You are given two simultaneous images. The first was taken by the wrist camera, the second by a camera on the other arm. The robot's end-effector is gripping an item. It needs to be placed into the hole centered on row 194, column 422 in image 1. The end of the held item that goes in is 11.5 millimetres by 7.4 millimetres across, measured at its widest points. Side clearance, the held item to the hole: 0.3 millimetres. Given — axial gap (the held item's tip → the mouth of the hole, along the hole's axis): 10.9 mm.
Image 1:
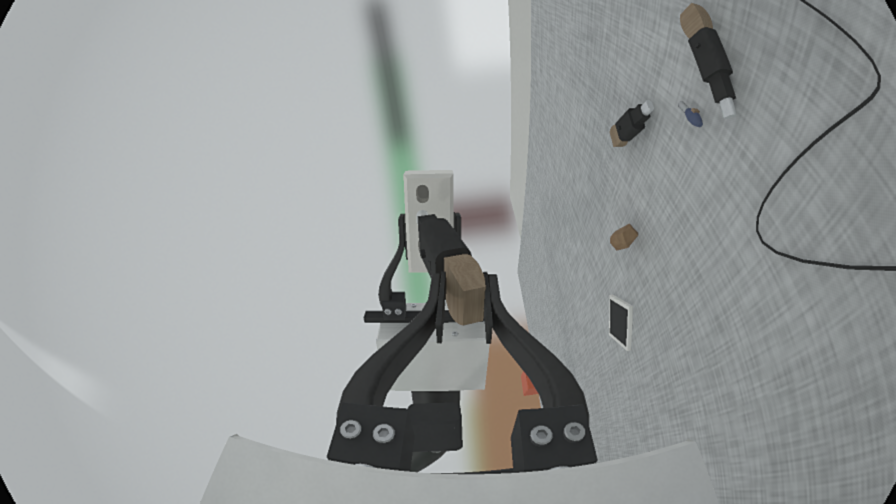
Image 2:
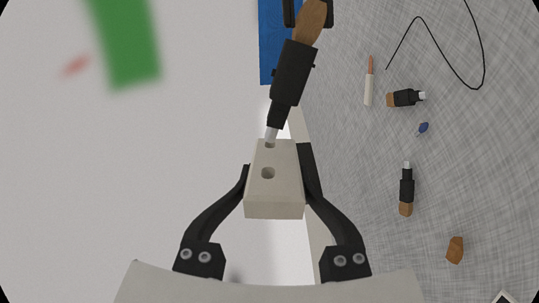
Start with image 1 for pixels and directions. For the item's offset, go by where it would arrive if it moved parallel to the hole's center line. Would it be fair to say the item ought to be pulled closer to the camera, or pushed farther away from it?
pulled

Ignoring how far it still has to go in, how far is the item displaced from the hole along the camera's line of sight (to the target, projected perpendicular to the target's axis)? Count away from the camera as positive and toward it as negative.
+12 mm

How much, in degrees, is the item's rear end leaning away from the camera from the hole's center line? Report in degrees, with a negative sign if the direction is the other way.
+2

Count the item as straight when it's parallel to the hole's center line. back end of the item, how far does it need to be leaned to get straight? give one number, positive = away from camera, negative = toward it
-2°

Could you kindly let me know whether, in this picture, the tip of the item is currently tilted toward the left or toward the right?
The tip is tilted toward the left.

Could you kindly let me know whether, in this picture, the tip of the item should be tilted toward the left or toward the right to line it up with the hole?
The tip should be tilted toward the right.
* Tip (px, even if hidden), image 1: (422,218)
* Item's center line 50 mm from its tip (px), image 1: (445,258)
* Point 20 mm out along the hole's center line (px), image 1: (420,202)
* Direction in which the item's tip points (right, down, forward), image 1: [-0.30, -0.47, 0.83]
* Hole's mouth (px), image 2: (270,144)
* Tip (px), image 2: (269,138)
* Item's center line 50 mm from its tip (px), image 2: (293,64)
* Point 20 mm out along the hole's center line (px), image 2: (270,118)
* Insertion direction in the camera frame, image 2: [-0.01, 0.87, 0.49]
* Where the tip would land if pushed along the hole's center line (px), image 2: (269,152)
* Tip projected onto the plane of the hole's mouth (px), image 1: (422,212)

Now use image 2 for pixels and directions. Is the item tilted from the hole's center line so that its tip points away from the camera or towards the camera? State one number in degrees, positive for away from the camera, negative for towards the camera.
+6

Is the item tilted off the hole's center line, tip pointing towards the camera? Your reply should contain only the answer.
No

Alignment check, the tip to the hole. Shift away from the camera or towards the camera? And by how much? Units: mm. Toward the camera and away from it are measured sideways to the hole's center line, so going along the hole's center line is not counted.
Away, 13 mm
